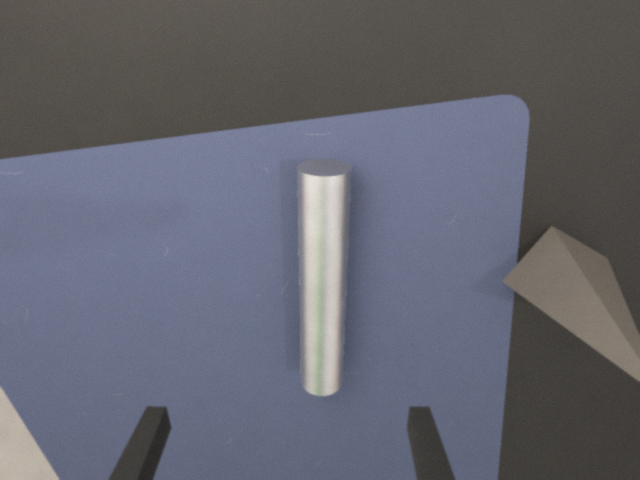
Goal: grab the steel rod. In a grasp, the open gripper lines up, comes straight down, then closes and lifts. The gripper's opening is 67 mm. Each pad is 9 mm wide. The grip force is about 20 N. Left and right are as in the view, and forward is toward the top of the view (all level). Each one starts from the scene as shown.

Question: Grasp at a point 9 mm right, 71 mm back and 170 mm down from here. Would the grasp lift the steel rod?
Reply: Yes.

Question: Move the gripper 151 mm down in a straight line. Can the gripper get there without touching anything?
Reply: Yes

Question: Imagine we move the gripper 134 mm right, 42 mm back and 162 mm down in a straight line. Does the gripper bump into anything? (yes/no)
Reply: yes

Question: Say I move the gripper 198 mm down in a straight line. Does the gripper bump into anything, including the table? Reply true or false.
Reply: true
